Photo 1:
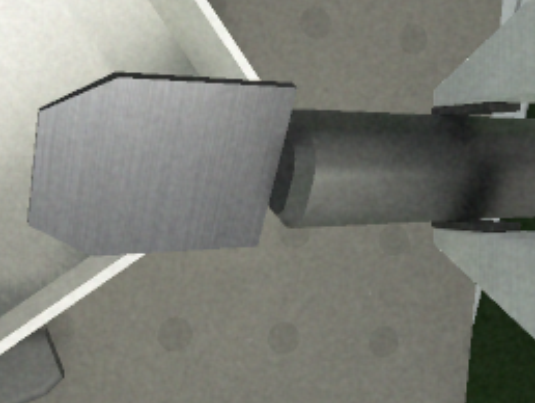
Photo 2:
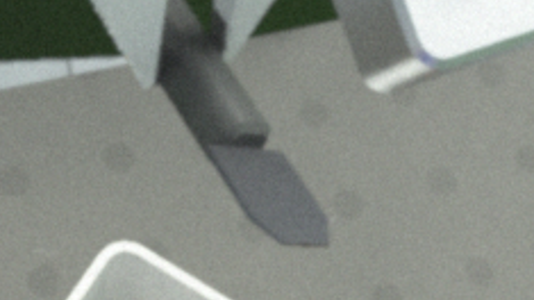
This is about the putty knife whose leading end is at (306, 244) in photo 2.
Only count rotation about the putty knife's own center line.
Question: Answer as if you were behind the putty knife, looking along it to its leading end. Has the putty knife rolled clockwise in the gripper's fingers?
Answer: No

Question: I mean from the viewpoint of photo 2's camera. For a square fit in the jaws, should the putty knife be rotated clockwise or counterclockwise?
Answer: Counterclockwise
